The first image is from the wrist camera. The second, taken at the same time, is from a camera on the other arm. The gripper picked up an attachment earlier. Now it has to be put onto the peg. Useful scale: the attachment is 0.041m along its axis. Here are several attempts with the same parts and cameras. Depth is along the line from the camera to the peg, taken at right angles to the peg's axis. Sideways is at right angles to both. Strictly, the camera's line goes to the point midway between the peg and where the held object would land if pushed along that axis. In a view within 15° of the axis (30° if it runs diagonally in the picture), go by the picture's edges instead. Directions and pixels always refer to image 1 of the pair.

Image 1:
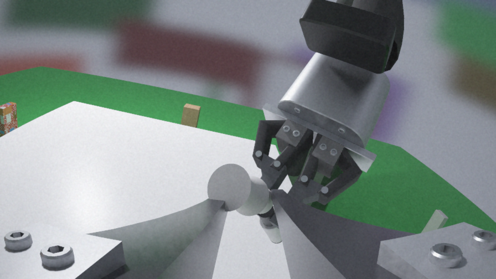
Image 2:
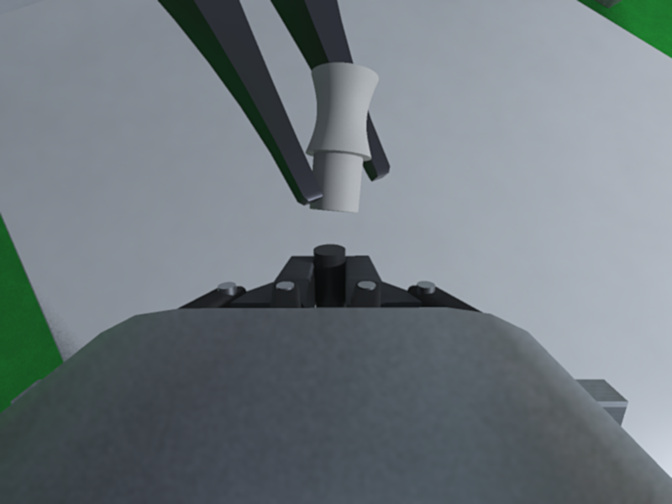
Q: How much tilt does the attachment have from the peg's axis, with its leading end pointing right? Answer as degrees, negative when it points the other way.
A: 15
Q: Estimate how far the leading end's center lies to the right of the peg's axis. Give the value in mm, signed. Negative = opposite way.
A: 0.0
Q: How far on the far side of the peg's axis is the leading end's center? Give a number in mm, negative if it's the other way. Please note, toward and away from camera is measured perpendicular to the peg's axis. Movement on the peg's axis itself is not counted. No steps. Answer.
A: 1.9
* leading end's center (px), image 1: (261, 200)
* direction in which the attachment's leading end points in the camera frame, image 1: [0.37, 0.36, 0.85]
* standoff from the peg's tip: 13.5 mm

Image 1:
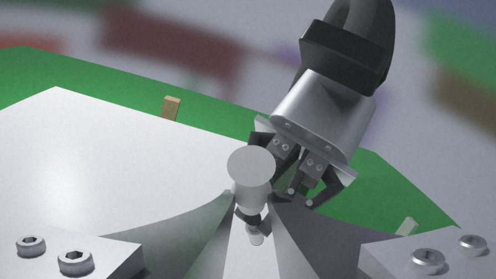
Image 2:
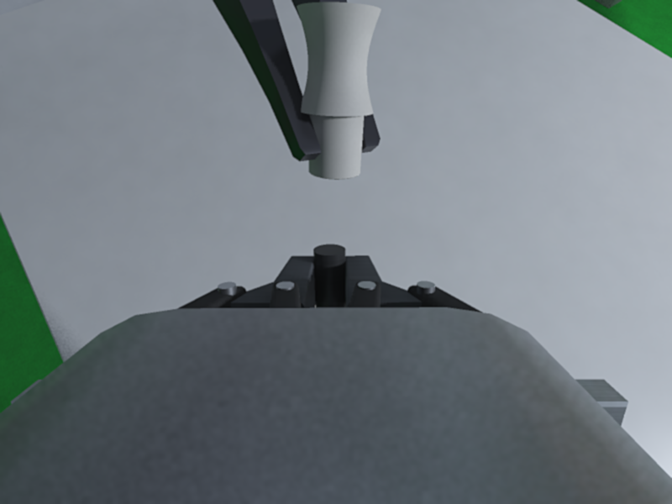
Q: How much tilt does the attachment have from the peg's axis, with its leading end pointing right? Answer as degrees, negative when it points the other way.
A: -2
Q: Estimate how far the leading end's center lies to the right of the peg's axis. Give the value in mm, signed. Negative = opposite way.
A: -0.1
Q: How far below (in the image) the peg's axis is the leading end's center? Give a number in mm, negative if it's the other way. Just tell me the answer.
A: -3.2
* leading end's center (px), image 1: (251, 202)
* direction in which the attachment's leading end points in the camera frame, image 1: [0.00, 0.62, 0.78]
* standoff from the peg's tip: 25.9 mm

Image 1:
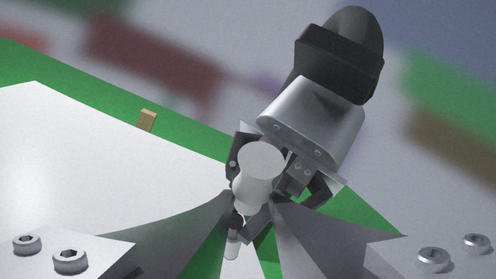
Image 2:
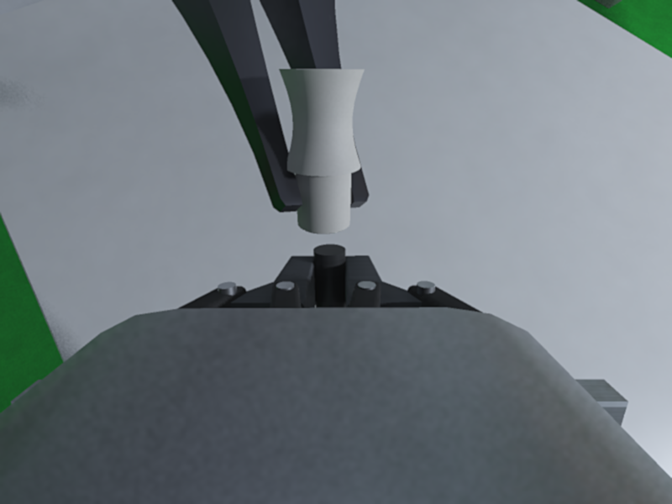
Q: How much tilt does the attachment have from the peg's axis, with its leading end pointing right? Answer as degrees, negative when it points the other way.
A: -2
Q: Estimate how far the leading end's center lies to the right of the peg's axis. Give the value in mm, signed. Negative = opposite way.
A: 5.5
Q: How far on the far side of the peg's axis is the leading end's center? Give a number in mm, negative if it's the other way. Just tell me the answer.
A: 7.8
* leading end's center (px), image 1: (247, 203)
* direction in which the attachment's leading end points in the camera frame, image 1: [-0.16, 0.68, 0.72]
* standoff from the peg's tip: 11.9 mm

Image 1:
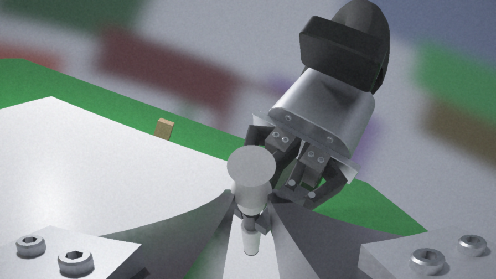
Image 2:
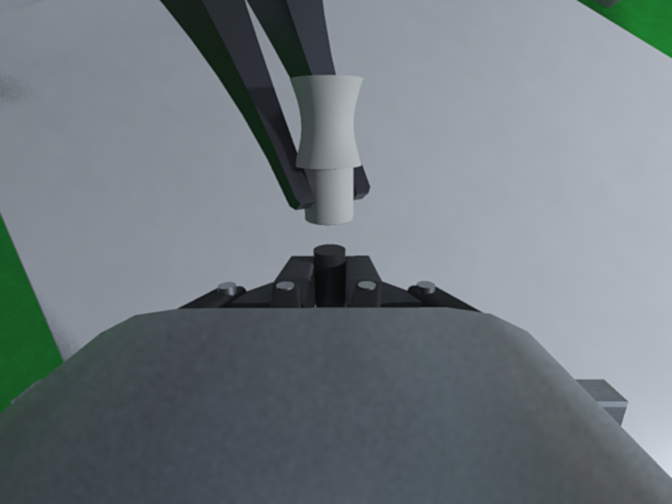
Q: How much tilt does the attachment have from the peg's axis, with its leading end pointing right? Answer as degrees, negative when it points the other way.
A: 0
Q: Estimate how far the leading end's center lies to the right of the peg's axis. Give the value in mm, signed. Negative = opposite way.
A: 0.0
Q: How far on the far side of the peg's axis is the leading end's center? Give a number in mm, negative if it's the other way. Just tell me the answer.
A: 0.0
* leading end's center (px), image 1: (251, 202)
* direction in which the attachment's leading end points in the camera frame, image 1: [0.00, 0.62, 0.78]
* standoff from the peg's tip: 10.7 mm

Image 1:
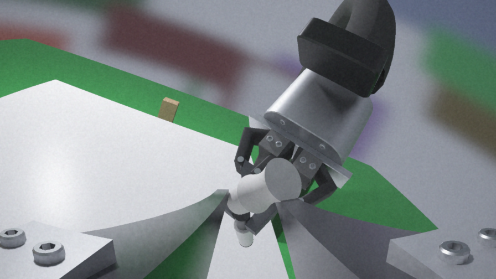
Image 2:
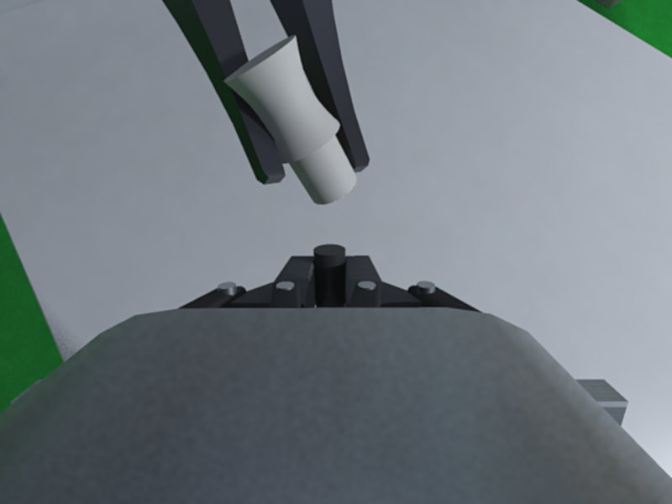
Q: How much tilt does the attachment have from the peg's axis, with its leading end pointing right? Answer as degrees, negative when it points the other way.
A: -31
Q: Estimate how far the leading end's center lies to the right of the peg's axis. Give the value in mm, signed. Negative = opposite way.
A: -0.9
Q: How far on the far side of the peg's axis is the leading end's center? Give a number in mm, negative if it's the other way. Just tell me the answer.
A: 1.8
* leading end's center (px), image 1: (238, 201)
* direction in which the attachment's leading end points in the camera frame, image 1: [-0.53, 0.43, 0.73]
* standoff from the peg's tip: 20.5 mm

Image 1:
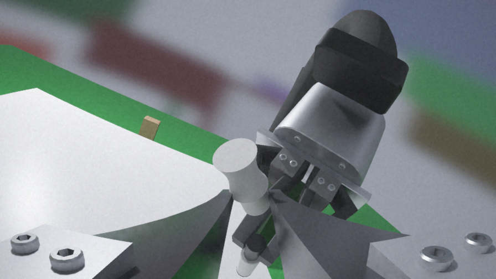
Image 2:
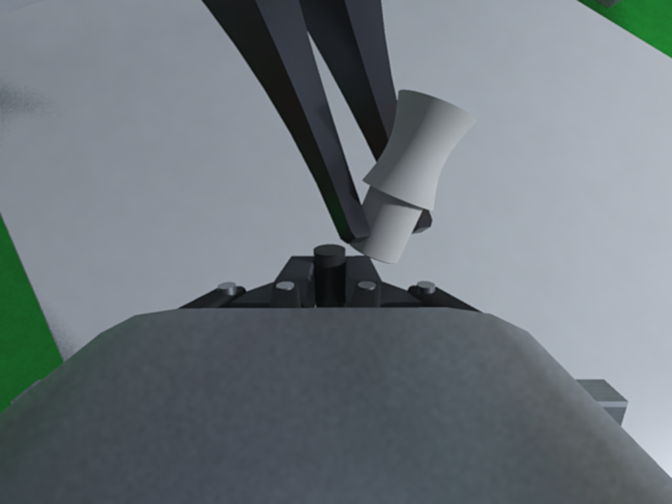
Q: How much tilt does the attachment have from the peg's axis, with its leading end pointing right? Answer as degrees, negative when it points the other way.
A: 22
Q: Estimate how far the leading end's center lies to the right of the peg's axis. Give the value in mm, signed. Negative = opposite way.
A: -6.6
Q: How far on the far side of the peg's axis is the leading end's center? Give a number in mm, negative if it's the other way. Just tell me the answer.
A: 20.0
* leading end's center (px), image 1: (256, 204)
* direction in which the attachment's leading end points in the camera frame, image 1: [0.26, 0.73, 0.63]
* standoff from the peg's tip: 5.8 mm
